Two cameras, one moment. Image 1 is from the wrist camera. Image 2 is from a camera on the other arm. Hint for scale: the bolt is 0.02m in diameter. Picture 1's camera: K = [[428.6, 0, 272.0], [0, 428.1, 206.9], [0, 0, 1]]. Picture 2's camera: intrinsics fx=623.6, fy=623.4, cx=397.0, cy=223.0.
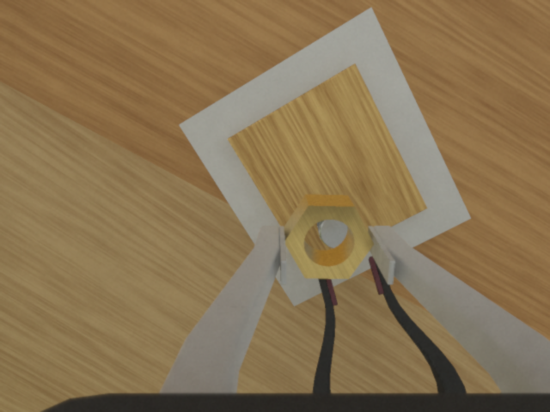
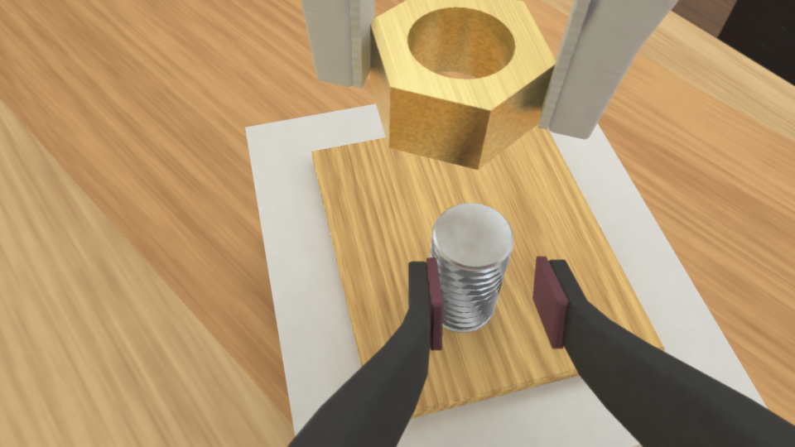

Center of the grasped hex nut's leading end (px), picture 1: (324, 228)
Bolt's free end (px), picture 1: (338, 232)
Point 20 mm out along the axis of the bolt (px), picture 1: (343, 247)
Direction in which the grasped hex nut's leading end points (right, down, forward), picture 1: [0.00, -0.30, 0.95]
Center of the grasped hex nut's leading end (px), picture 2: (452, 104)
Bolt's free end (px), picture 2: (473, 233)
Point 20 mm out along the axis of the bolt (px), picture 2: (483, 181)
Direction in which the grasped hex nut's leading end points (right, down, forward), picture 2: [-0.03, 0.56, 0.83]
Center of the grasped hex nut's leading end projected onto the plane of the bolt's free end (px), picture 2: (443, 185)
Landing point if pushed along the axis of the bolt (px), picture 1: (319, 209)

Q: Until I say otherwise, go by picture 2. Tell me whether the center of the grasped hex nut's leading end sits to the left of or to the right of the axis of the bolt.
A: Left

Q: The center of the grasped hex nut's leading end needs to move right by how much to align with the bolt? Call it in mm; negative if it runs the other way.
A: +9

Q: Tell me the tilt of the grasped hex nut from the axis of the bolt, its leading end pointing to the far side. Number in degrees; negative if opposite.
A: 0

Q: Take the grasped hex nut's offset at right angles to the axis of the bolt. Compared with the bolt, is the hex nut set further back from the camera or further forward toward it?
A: Further back

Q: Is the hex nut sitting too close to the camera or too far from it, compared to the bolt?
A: Too far

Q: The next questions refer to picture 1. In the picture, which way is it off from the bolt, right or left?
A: left

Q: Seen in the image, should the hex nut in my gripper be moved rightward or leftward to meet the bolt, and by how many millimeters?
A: Rightward, 6 mm
